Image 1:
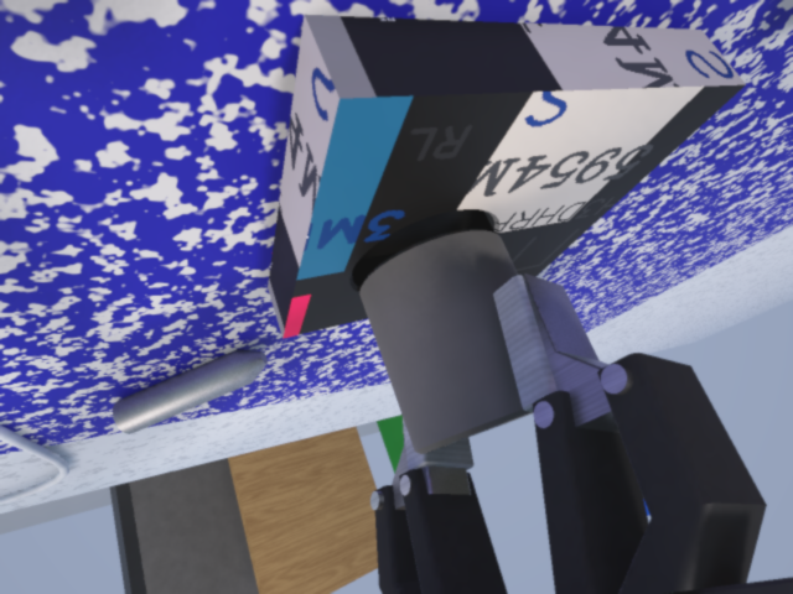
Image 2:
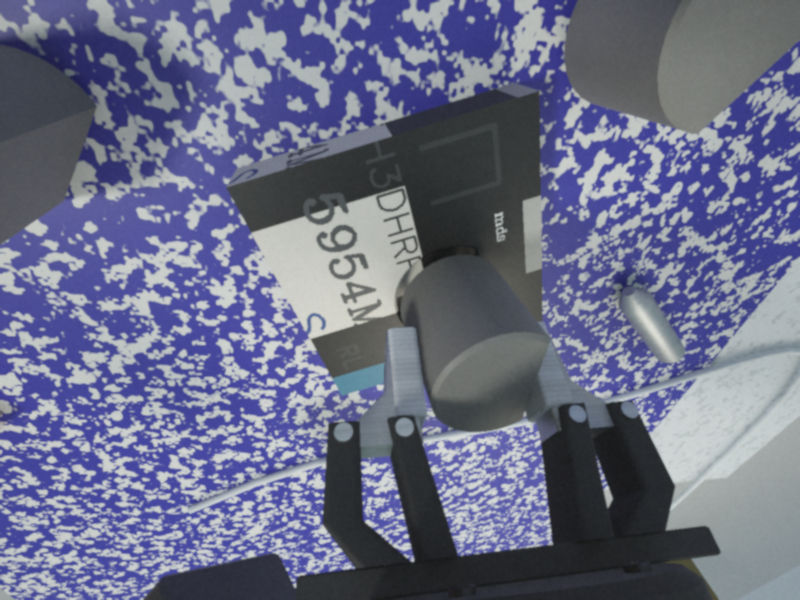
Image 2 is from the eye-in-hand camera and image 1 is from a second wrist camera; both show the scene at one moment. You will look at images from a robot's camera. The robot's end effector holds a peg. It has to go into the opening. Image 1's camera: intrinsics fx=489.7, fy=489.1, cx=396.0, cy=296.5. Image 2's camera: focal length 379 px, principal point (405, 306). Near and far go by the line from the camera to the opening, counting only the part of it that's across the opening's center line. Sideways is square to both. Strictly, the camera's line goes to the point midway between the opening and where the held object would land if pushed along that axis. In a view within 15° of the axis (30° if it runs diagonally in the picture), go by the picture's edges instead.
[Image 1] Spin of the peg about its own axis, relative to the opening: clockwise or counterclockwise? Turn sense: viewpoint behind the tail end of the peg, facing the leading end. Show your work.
Across its leading end, its midline runs from (400, 292) to (464, 238)
Matched to the opening, that would run from (412, 290) to (451, 239)
So it's rolled about 17° clockwise
Answer: Clockwise

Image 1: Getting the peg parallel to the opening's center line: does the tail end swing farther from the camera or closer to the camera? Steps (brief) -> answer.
Leading end at (429, 267)
30 mm back along its center line: (473, 373)
If it were straight, that would be at (475, 372)
The difference has a component of 0.6 px farther from the camera
At about 0.62 px/mm, that's 0.6 / 0.62 = 1.0 mm
Its tail end leans asin(1.0 / 30) = 2° that way, so its leading end points closer to the camera
Answer: Closer
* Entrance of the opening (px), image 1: (425, 257)
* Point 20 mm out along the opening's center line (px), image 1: (454, 324)
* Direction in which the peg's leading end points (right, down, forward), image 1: [-0.33, -0.89, 0.31]
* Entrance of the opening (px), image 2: (450, 296)
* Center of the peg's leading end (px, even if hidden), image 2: (452, 301)
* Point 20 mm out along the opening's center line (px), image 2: (466, 330)
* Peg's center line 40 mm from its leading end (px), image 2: (495, 380)
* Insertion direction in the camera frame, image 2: [-0.17, -0.59, 0.79]
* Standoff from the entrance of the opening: 3.2 mm
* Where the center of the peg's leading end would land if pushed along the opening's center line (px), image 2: (450, 296)
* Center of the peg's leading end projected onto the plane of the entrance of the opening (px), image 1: (425, 257)
